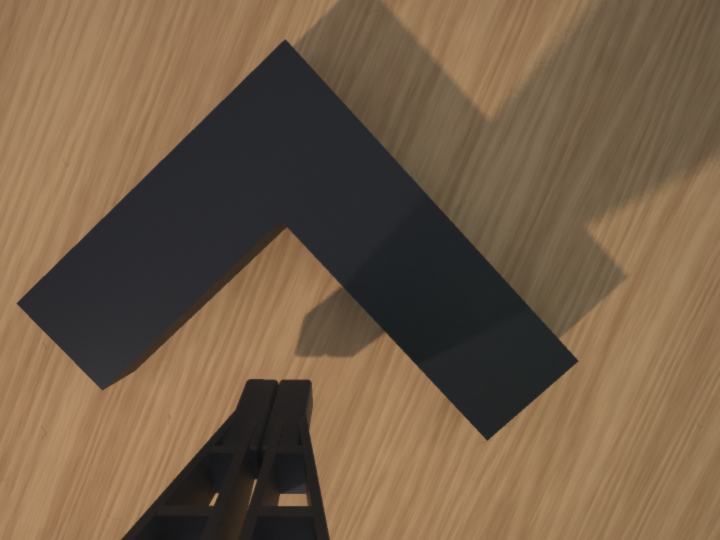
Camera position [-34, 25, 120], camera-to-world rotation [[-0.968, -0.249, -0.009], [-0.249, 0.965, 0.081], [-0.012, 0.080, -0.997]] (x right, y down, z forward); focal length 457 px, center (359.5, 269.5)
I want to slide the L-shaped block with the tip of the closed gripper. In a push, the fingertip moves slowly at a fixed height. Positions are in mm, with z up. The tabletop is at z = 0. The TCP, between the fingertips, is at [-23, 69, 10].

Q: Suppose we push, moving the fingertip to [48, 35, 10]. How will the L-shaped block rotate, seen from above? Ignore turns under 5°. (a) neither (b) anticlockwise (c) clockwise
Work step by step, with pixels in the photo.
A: The push goes from [280, 393] to [24, 189].
In the photo, it goes mostly left.
The center of mass is at [303, 251].
The push's line passes below the center of mass.
Pushing left, below the center of mass, turns it clockwise.
Answer: c
